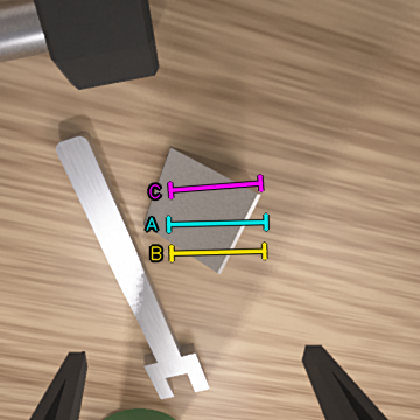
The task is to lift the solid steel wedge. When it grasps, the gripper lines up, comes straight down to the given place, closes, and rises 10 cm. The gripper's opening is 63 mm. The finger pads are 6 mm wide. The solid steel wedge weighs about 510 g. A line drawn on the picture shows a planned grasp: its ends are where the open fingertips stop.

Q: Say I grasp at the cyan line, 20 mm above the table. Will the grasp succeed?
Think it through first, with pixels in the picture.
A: Open fingertips: [168, 224] and [266, 222]
Way in: clear.
The fingers overlap it by 18 mm from their tips.
They meet a corner or a slope.
That's too steep for friction to hold.
Answer: No.
